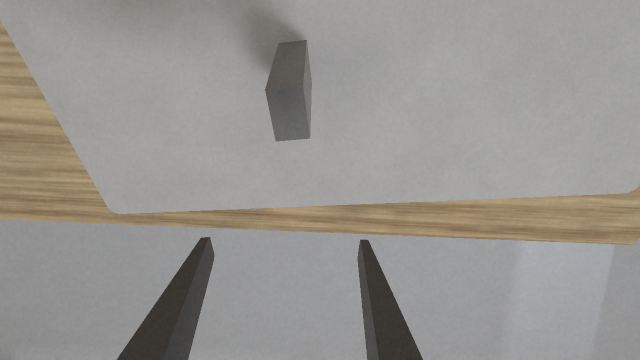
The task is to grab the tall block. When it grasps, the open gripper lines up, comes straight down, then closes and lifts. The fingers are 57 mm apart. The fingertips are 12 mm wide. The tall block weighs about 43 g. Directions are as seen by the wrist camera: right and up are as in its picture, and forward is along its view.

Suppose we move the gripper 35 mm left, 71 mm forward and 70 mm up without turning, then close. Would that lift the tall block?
No

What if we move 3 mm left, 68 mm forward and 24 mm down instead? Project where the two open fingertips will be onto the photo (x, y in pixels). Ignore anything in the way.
[242, 265] and [340, 266]

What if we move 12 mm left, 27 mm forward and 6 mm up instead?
[203, 221] and [326, 223]

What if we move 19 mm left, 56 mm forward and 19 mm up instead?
[208, 192] and [312, 194]

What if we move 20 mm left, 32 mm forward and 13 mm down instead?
[190, 260] and [309, 262]

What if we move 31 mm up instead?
[212, 165] and [358, 167]

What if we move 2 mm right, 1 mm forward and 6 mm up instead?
[218, 230] and [363, 232]

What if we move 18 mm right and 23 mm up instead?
[260, 186] and [406, 188]

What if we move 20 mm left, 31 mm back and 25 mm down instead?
[114, 348] and [304, 349]
